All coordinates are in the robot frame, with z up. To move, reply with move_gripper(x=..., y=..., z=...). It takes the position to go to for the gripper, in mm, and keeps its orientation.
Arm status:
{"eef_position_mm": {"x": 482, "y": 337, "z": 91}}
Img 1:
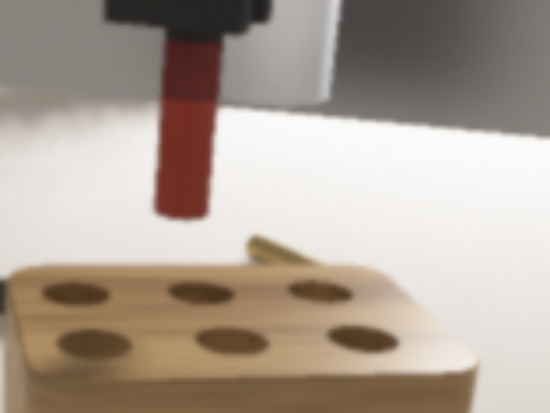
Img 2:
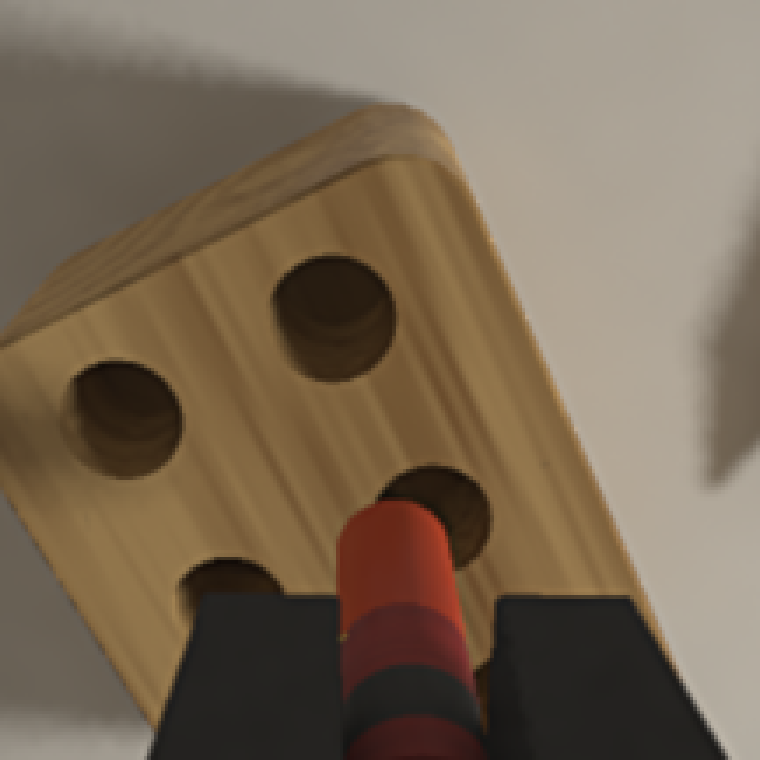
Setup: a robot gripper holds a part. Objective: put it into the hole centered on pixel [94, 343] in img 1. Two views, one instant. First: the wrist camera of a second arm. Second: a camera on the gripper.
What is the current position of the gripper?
{"x": 482, "y": 337, "z": 91}
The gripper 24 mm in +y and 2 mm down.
move_gripper(x=482, y=361, z=89)
